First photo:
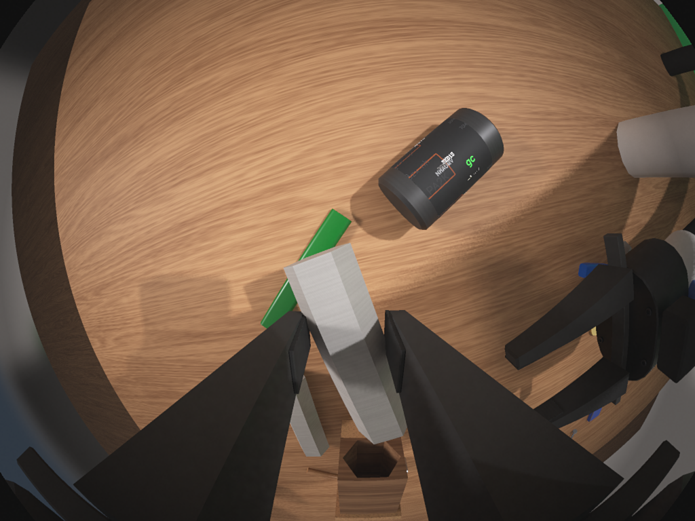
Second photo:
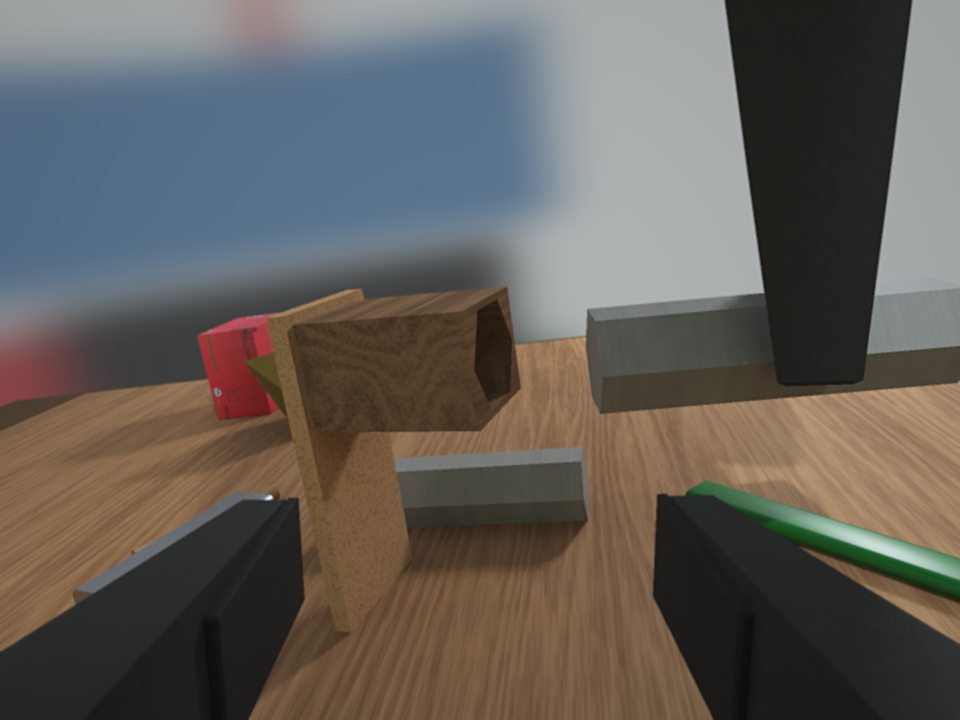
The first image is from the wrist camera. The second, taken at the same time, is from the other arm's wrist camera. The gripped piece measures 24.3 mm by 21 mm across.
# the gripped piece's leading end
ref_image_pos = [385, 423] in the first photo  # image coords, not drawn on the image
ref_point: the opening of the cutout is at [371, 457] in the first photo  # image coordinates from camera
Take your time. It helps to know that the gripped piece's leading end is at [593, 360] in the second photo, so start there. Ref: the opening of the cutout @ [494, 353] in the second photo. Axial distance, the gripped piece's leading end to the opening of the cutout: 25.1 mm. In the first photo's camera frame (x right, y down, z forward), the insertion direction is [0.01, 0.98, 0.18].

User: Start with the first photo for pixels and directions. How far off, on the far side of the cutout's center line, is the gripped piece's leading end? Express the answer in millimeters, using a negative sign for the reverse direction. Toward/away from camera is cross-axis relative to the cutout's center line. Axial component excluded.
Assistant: 2
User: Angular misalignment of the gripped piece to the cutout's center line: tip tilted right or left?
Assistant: Right
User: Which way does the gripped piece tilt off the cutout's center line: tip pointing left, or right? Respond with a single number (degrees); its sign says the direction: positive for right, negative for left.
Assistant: 20
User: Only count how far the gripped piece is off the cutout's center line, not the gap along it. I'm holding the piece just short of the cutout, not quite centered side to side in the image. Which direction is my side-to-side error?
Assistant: Rightward.
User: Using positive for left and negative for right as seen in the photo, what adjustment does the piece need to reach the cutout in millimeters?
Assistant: +4 mm
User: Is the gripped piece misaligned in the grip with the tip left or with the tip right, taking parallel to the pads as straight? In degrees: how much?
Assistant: 20 degrees right
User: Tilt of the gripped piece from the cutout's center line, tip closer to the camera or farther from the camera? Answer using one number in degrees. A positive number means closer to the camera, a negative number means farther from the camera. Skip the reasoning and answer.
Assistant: 0
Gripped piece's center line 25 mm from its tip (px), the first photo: [367, 382]
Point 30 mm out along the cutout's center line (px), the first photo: [375, 419]
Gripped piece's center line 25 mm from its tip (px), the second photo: [705, 350]
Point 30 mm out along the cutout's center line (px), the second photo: [618, 347]
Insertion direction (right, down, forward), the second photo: [-0.93, 0.05, 0.37]
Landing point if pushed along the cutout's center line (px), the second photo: [489, 365]
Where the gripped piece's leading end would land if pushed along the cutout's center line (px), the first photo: [381, 455]
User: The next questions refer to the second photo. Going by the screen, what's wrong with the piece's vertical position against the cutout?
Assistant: It's low
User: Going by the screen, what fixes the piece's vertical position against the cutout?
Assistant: Bring it higher
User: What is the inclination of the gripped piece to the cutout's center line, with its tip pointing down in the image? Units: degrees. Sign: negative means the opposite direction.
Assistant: 2
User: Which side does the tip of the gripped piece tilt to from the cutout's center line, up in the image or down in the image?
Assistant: Down
